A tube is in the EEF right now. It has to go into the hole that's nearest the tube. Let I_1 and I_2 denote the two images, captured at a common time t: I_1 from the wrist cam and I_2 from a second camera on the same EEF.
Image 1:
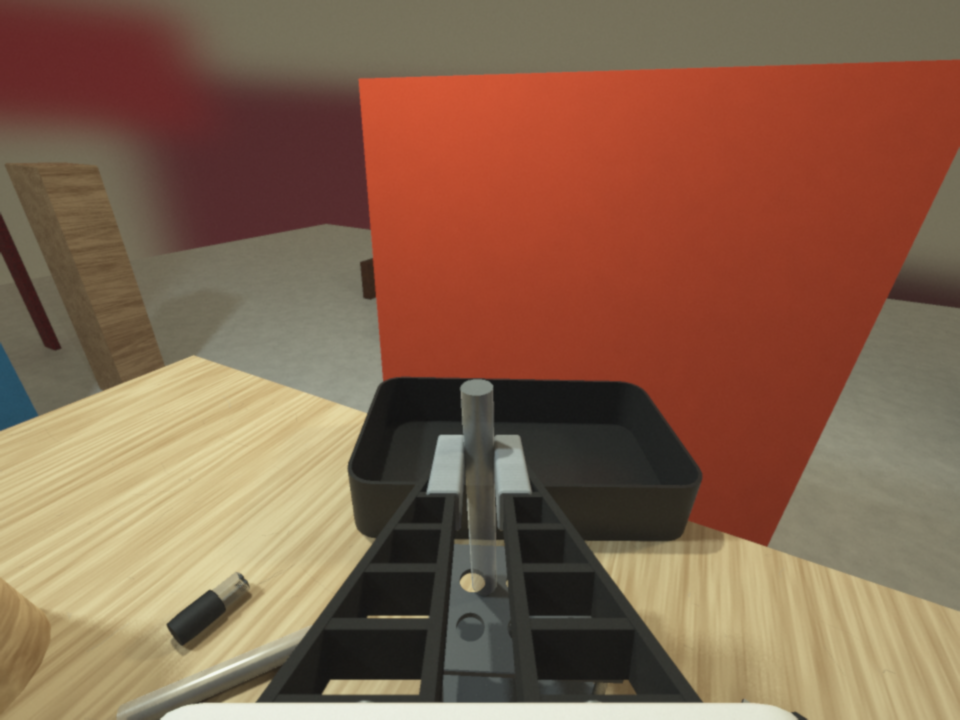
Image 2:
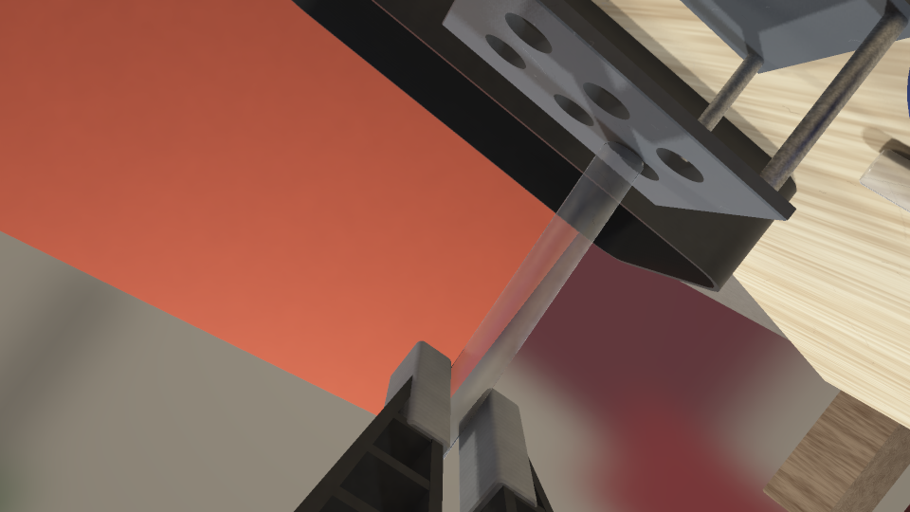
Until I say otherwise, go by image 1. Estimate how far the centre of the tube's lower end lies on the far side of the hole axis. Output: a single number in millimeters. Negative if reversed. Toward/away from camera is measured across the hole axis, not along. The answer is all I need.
-2.6
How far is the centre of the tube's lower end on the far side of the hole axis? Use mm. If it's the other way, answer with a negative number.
-2.6
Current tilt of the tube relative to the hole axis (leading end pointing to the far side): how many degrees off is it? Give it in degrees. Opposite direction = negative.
0
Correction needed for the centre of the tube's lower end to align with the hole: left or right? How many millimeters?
Left, 5.7 mm
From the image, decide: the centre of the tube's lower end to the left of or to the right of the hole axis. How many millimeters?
Right, 5.7 mm
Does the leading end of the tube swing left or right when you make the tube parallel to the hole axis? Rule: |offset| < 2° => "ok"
Left
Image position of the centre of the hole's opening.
[472, 580]
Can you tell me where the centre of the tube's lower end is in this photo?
[484, 585]
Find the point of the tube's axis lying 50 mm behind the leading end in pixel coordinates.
[481, 506]
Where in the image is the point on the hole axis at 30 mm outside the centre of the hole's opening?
[474, 535]
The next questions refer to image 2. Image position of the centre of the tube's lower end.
[625, 153]
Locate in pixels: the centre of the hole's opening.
[638, 165]
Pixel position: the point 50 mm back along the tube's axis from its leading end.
[513, 316]
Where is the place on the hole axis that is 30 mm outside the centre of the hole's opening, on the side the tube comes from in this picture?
[567, 258]
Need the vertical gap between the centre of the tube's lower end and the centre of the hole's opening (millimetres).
0.5 mm
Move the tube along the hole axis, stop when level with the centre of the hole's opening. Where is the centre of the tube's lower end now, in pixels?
[626, 151]
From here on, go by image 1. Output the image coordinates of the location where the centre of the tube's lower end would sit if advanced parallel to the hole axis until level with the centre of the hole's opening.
[484, 585]
